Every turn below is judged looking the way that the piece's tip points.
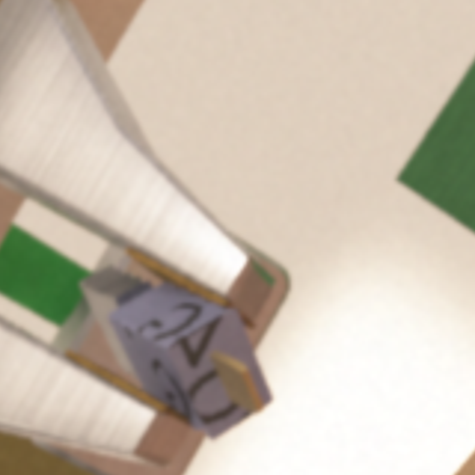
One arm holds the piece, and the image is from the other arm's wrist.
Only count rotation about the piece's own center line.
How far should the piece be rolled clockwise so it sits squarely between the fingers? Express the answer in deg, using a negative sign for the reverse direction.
31

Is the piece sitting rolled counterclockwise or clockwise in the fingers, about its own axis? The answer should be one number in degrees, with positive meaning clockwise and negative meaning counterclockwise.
-31
